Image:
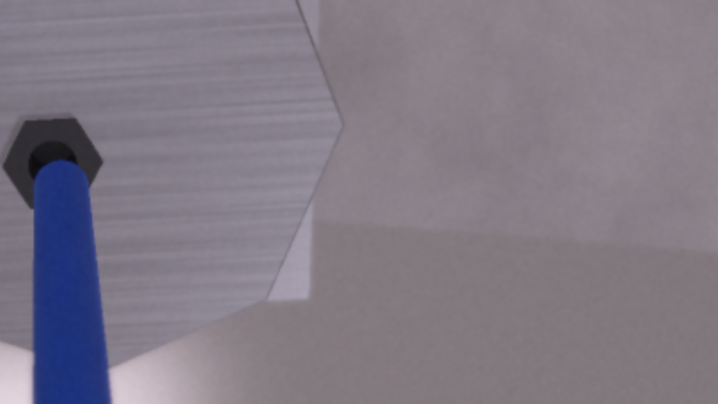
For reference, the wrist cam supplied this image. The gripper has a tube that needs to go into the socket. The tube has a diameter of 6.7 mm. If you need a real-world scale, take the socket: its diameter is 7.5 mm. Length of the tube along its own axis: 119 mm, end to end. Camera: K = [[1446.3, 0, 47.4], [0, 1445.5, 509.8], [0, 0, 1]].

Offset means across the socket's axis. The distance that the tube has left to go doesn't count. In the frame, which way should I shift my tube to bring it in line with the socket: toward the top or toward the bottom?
bottom
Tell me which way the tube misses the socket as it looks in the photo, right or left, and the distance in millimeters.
Right, 0.6 millimeters
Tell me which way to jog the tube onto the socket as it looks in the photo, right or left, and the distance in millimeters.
Left, 0.6 millimeters
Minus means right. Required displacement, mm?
0.6 mm
